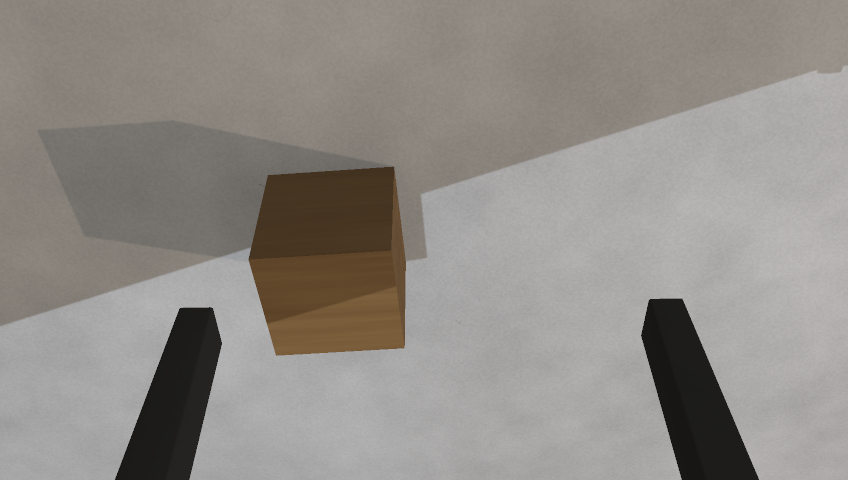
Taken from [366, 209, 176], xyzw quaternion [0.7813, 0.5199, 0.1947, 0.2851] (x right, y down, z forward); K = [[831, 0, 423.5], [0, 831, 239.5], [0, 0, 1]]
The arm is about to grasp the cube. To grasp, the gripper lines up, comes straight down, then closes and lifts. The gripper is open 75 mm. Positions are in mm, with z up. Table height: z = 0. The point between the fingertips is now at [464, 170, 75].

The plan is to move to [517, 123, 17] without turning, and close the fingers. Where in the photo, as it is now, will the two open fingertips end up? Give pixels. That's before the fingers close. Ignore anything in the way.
[210, 342] and [477, 337]

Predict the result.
The fingers miss it, and close on air.

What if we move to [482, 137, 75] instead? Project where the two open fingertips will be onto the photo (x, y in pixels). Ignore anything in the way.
[121, 429] and [499, 422]

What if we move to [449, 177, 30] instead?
[245, 111] and [614, 103]

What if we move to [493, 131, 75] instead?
[127, 465] and [488, 458]

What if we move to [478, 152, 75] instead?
[174, 398] and [566, 391]
